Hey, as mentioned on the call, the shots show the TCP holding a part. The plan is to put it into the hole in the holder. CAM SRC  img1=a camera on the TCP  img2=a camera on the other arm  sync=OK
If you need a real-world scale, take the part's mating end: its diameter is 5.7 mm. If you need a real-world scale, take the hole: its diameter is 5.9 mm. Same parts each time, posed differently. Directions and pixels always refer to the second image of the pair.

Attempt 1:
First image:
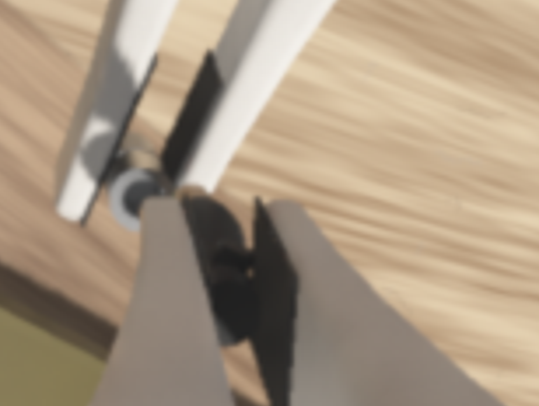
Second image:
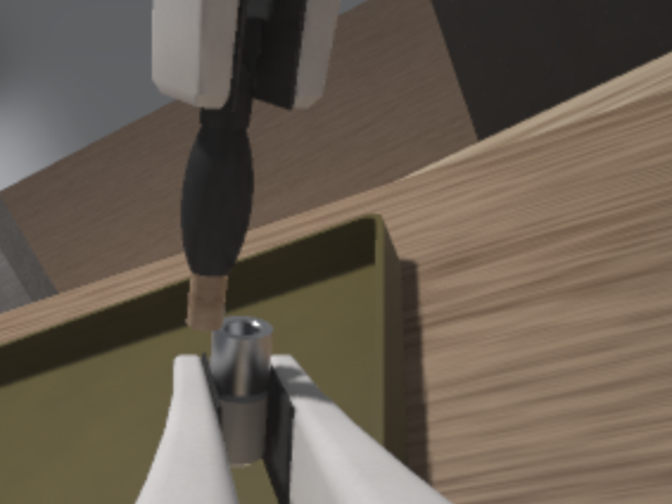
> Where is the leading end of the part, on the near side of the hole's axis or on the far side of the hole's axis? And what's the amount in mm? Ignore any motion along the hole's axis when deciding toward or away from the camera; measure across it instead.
3.4 mm to the near side
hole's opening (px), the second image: (242, 327)
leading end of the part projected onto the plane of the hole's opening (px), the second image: (204, 333)
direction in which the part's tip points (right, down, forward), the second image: [-0.06, 0.91, 0.40]

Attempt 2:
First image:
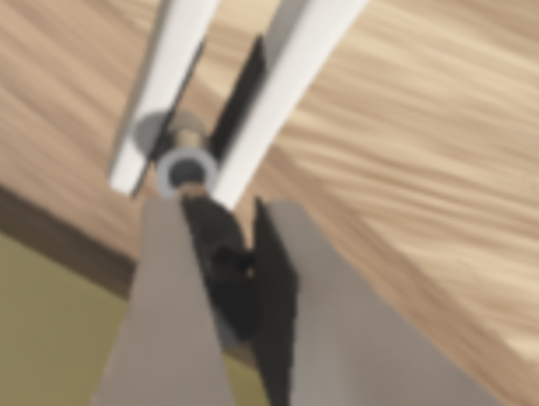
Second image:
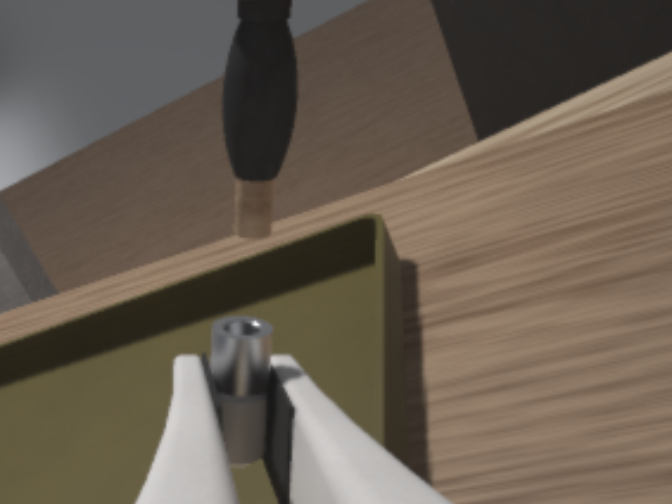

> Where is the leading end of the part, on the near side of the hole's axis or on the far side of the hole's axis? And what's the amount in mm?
1.0 mm to the near side
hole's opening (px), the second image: (242, 327)
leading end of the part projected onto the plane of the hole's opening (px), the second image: (246, 330)
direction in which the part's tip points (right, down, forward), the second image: [0.01, 0.89, 0.46]

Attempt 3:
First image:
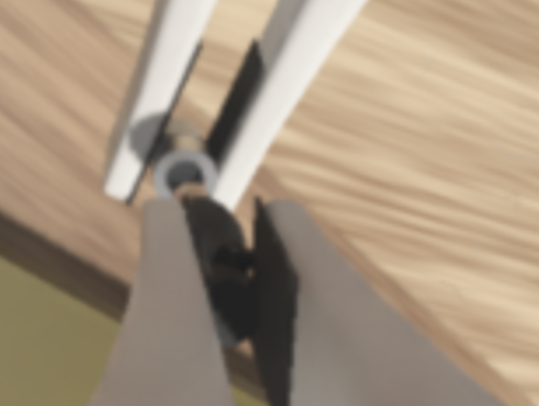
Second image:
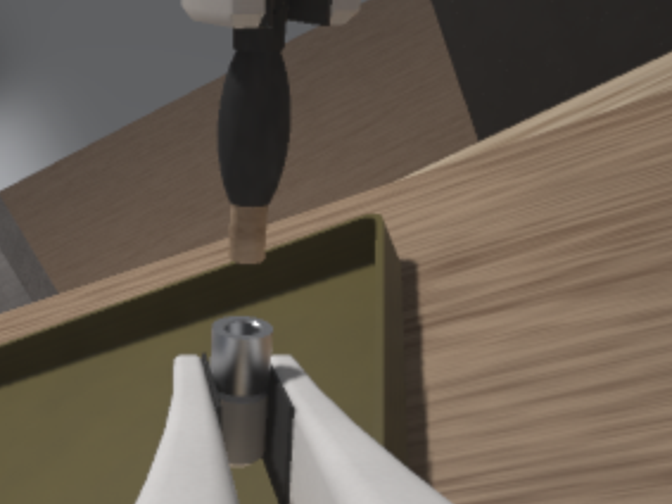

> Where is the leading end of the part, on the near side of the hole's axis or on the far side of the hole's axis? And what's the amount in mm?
0.0 mm
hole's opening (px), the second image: (242, 327)
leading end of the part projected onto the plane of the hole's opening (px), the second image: (242, 327)
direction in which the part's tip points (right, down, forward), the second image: [0.00, 0.91, 0.42]
